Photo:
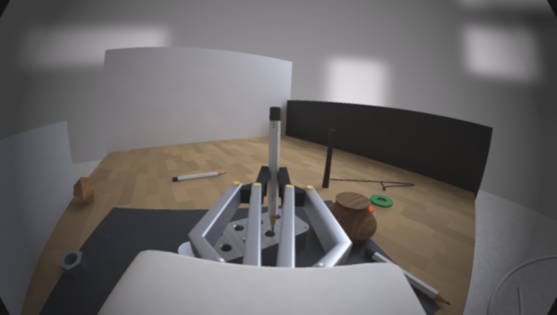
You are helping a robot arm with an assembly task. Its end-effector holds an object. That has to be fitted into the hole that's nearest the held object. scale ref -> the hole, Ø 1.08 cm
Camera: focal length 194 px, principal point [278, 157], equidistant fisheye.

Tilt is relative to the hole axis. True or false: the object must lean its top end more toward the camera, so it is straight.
True

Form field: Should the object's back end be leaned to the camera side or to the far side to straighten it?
The back end should be leaned 5° to the camera side.

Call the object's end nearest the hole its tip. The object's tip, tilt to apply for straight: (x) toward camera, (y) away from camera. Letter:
y

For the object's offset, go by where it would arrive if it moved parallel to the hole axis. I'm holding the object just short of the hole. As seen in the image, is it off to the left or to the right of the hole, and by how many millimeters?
To the right, 3 mm

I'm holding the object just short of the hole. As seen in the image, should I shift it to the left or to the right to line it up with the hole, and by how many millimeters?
To the left, 3 mm
